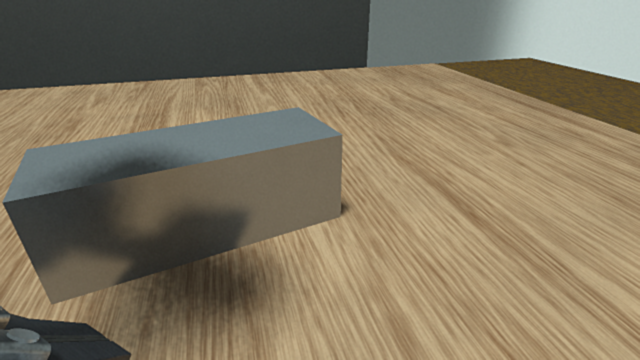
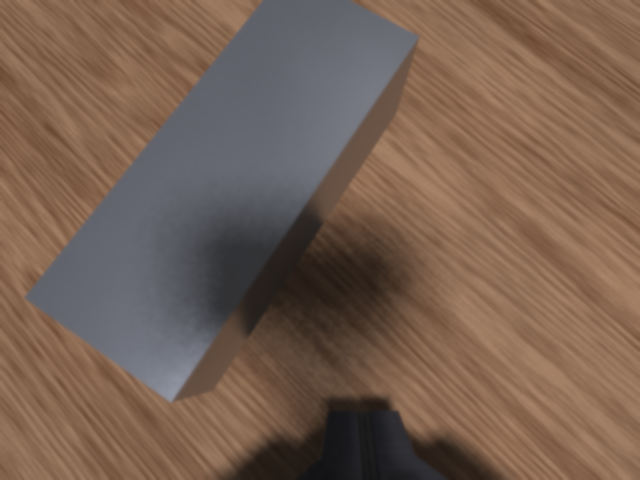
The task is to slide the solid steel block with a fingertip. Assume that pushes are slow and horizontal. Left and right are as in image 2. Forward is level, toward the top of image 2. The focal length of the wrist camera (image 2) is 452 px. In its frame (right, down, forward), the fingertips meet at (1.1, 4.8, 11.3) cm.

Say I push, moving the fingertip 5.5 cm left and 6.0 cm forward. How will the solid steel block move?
It slides, and turns clockwise by about 50° (seen from above).

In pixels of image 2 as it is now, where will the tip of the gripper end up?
(165, 206)

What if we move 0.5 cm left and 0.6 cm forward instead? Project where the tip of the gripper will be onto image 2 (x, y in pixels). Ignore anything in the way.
(340, 407)

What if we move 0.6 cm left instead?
(340, 433)

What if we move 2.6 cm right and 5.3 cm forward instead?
(448, 228)
